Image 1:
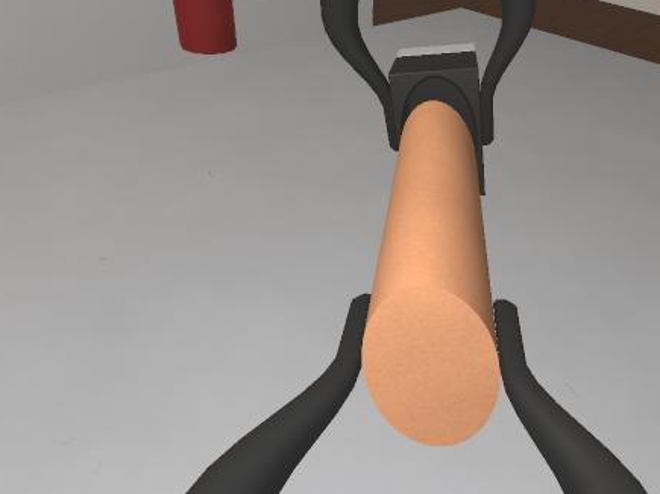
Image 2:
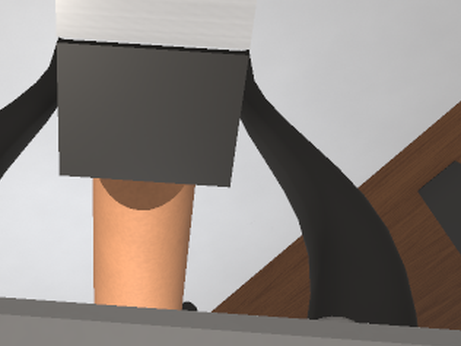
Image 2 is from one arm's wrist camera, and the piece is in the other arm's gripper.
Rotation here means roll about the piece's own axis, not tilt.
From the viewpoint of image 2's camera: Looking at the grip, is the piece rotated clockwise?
Yes

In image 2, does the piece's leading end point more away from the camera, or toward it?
Toward
